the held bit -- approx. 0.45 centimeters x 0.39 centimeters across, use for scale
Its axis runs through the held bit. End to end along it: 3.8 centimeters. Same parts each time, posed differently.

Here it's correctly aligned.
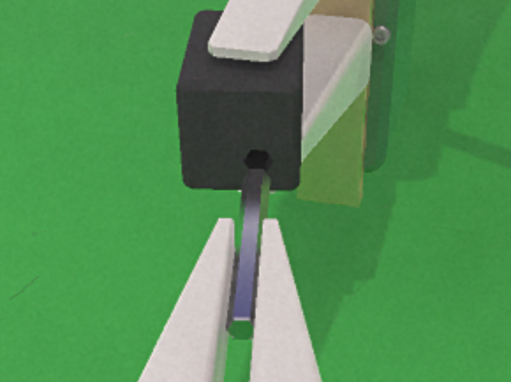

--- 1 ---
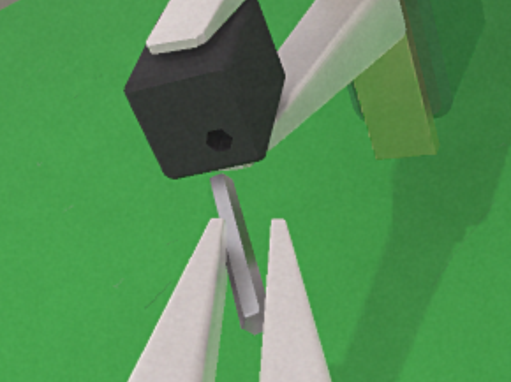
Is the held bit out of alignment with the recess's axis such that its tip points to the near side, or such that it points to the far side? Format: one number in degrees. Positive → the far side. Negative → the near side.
10
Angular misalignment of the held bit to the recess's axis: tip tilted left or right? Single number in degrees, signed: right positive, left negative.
-15
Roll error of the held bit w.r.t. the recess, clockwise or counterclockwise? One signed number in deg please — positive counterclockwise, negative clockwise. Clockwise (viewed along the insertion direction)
1
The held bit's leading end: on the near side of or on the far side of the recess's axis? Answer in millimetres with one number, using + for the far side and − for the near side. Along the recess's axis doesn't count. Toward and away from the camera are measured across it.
-2.0
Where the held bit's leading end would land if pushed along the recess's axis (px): [234, 136]

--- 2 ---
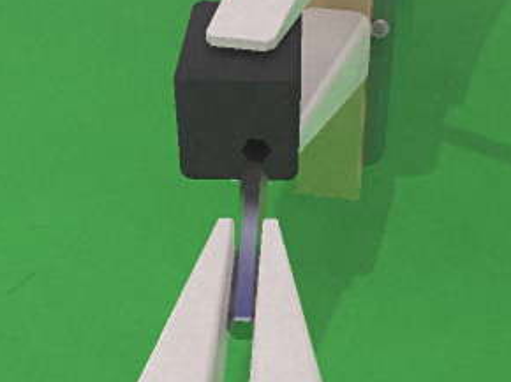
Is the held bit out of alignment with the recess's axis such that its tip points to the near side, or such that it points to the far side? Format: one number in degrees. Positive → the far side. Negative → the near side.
0
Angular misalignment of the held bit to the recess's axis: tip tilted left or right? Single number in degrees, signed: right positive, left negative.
-1
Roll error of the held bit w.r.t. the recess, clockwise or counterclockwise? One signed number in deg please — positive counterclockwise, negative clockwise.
0
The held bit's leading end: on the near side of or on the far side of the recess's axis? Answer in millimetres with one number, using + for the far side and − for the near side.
1.3
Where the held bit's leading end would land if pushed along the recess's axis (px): [256, 157]

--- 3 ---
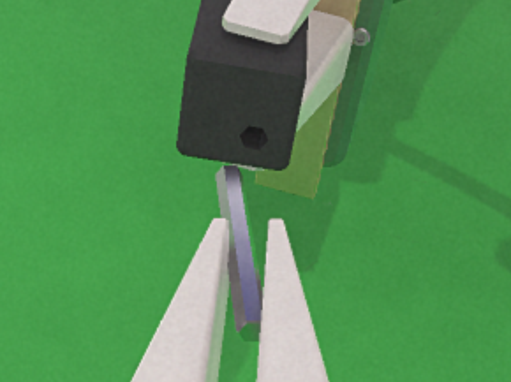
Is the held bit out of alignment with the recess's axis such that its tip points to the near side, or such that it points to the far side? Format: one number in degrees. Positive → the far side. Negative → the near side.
-1
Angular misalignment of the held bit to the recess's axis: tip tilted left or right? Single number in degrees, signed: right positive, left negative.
-9
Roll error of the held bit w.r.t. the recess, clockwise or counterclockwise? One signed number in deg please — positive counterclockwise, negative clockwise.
1
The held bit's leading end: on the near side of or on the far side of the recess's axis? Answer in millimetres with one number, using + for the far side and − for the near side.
-0.1
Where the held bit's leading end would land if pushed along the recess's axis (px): [234, 134]

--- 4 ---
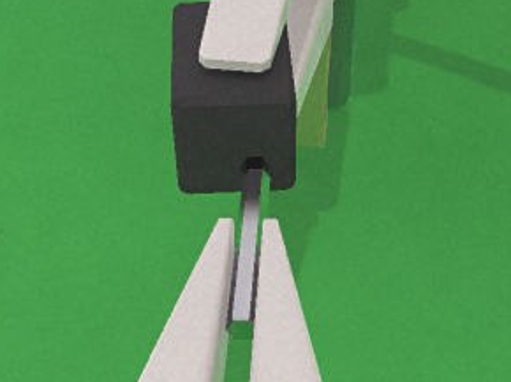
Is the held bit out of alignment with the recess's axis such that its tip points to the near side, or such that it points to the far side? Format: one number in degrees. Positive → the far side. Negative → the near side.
9
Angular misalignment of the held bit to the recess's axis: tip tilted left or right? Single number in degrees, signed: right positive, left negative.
5
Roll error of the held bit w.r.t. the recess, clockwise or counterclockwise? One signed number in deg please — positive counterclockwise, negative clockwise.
2
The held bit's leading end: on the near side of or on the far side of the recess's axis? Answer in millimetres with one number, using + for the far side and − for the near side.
-2.2
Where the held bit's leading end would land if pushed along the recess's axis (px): [255, 156]

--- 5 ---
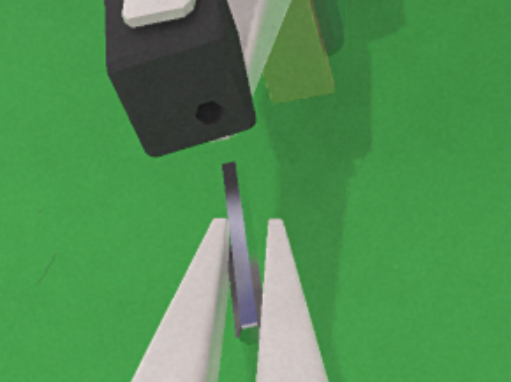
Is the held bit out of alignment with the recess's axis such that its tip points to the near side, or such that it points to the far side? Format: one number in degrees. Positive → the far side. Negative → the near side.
3
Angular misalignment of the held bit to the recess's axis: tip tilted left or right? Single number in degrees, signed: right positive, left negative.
1
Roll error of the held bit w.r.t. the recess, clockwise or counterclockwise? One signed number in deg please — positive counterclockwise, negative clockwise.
-5
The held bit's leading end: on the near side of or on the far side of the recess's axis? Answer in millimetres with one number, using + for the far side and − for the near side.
3.6
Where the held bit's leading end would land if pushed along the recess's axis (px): [223, 128]

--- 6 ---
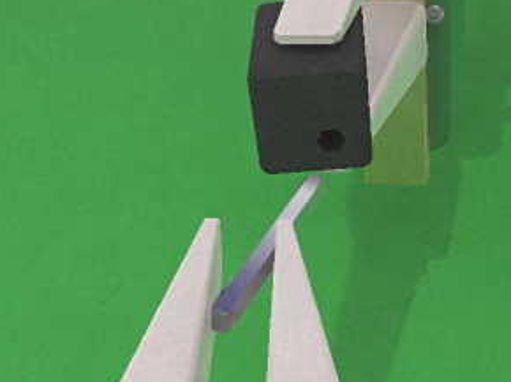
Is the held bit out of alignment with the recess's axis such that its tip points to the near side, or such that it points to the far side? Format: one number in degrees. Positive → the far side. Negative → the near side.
2
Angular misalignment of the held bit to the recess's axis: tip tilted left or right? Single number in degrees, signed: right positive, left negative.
20
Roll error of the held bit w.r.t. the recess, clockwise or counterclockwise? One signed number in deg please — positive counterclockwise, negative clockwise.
-15
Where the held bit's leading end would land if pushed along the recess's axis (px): [316, 141]

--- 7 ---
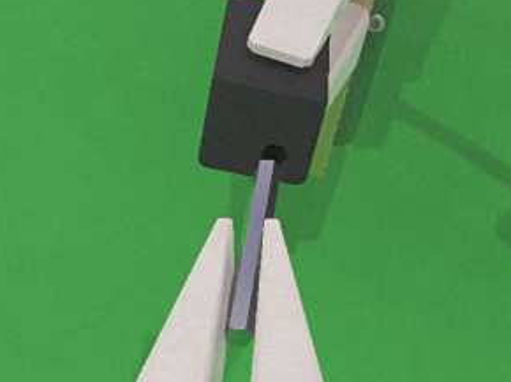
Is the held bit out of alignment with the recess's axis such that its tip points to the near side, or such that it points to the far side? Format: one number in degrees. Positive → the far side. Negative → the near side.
-1
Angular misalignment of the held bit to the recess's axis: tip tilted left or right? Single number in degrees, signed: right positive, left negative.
3
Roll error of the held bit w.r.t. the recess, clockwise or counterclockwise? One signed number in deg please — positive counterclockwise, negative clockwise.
12
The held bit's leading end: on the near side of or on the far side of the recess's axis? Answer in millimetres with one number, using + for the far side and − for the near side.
-7.7
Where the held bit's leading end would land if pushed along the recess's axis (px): [272, 118]
